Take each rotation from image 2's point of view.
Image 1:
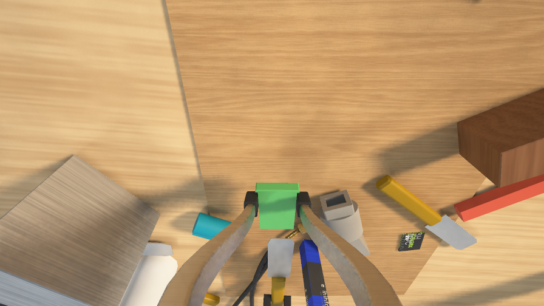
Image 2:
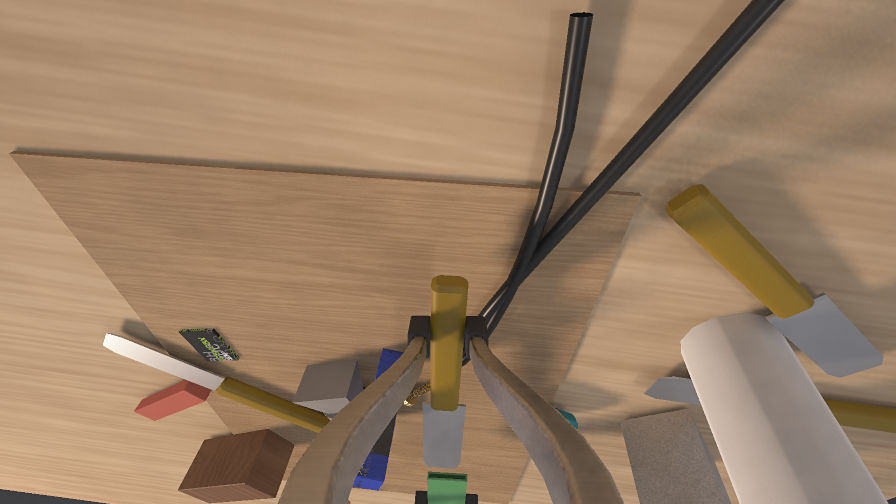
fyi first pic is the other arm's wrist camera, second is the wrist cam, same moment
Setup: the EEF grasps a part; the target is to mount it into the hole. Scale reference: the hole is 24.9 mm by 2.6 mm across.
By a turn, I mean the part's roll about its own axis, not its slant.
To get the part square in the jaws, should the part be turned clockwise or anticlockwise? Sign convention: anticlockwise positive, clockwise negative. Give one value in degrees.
3

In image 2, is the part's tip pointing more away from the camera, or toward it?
Away
